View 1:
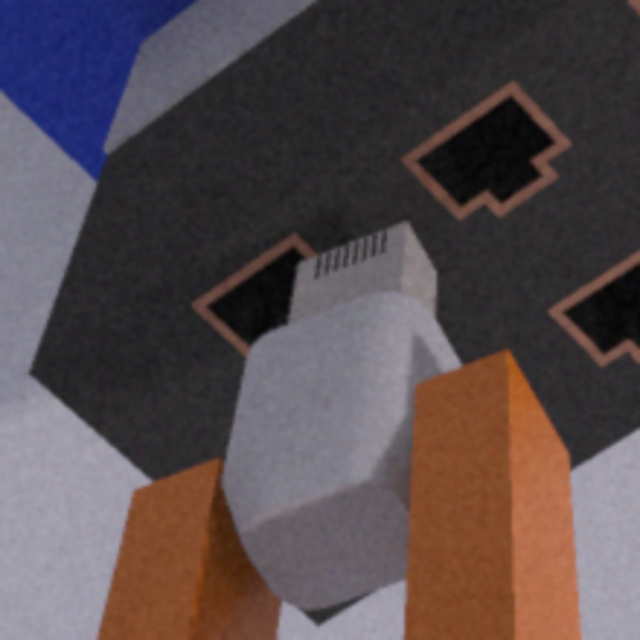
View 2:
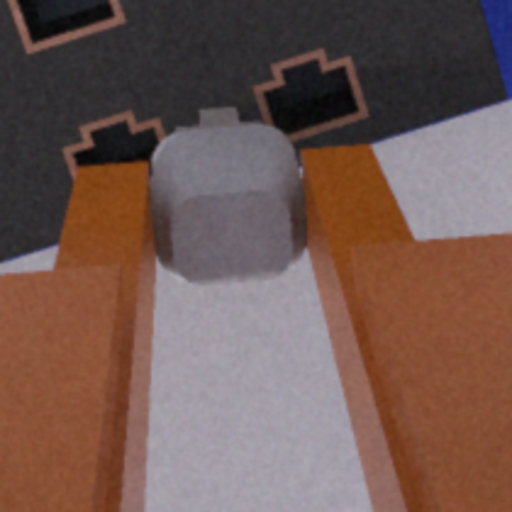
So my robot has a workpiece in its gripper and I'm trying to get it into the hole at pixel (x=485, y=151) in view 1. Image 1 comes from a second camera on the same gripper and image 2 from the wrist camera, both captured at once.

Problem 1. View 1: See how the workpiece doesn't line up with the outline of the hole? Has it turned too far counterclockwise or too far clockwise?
clockwise

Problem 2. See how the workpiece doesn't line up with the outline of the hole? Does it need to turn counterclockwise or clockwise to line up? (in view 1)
counterclockwise

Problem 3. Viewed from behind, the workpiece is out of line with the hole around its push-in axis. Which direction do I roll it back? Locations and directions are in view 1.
Counterclockwise

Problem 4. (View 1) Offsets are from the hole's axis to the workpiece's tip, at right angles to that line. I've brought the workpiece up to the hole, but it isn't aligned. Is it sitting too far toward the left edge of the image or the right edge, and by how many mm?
The left edge, 10.9 mm

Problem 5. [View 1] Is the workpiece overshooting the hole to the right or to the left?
left

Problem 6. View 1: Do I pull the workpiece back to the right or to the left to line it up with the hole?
right

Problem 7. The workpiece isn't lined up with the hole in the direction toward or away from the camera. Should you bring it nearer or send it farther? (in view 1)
Nearer
